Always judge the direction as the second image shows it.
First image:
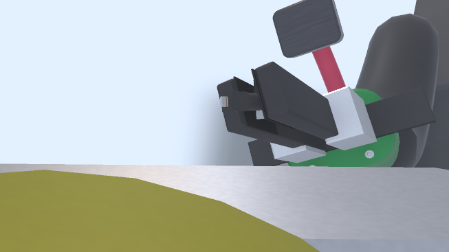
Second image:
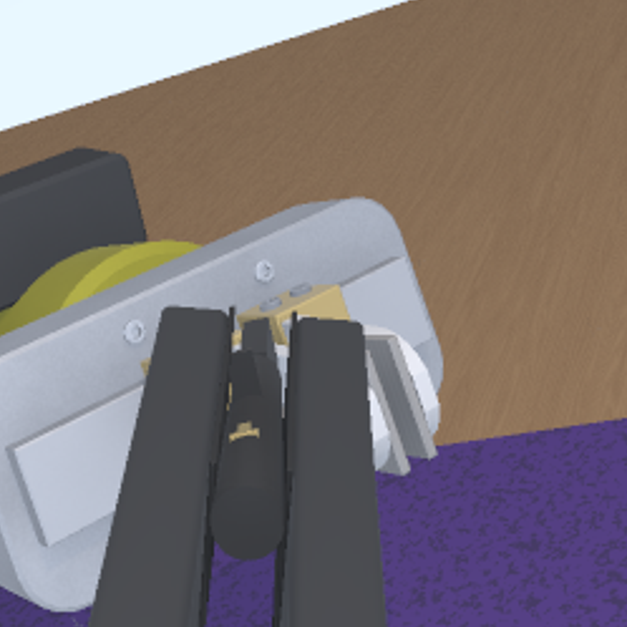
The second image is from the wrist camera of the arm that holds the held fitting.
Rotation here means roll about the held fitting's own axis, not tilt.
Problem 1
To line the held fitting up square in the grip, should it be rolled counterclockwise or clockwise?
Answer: Clockwise
